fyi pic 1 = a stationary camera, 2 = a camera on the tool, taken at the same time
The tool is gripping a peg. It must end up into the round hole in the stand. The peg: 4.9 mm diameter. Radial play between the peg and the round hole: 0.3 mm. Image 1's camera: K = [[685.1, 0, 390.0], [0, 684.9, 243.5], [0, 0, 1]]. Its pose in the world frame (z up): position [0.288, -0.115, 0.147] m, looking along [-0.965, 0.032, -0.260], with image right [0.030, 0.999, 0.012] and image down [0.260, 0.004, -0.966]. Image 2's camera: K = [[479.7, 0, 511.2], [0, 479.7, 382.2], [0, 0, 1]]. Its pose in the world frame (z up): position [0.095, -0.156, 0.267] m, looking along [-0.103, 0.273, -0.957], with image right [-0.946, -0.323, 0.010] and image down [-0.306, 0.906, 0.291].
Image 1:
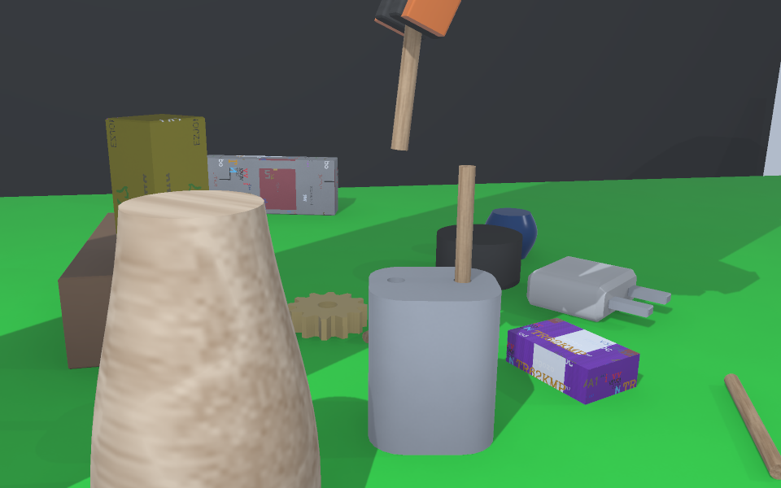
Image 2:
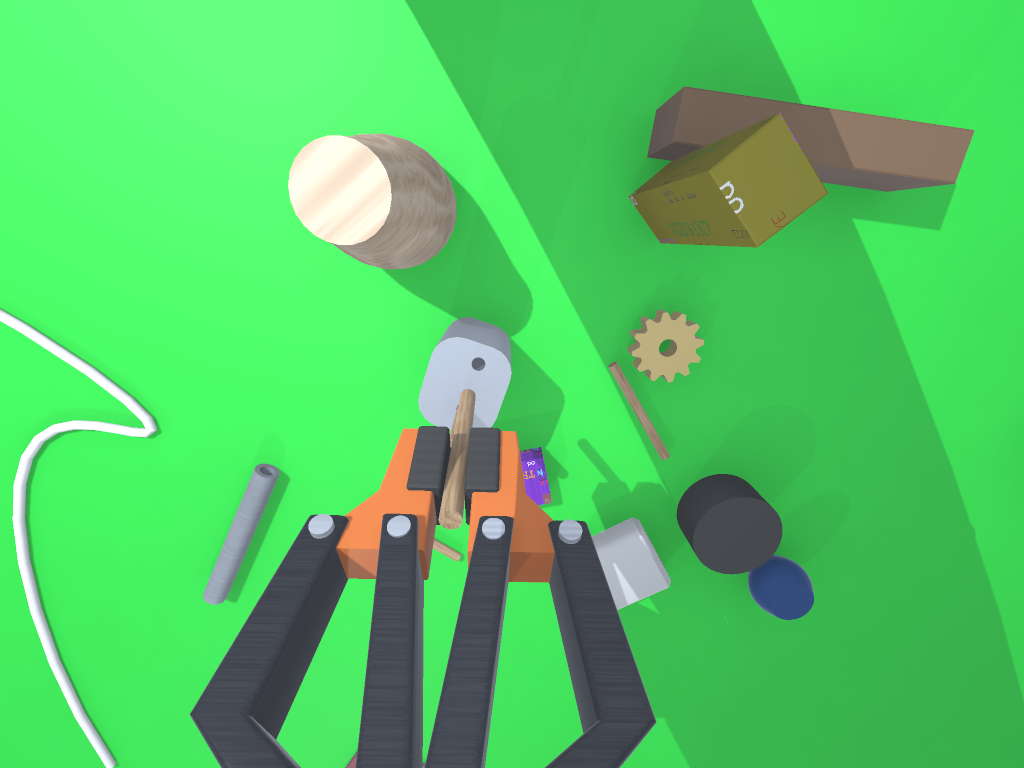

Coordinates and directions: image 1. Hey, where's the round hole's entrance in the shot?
[396, 280]

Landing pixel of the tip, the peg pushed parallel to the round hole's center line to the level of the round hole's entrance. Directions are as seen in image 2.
[475, 364]

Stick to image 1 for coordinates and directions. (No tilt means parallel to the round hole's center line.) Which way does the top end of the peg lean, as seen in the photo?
Right

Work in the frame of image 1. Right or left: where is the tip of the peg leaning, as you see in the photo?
left

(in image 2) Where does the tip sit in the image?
[468, 396]

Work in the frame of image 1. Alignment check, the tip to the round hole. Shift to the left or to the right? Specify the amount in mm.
0.4 mm left

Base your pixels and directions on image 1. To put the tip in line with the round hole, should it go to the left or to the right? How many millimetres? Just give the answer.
0.4 mm left

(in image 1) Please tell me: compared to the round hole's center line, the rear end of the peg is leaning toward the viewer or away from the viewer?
Away

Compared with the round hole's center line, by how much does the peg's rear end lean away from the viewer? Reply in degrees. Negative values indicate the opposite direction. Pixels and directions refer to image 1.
3

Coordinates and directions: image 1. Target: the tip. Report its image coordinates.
[399, 149]

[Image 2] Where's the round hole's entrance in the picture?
[478, 364]

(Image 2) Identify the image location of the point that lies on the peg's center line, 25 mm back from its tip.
[462, 435]

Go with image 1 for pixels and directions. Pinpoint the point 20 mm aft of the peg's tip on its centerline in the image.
[407, 78]

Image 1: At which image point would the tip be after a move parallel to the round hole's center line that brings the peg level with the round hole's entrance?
[397, 281]
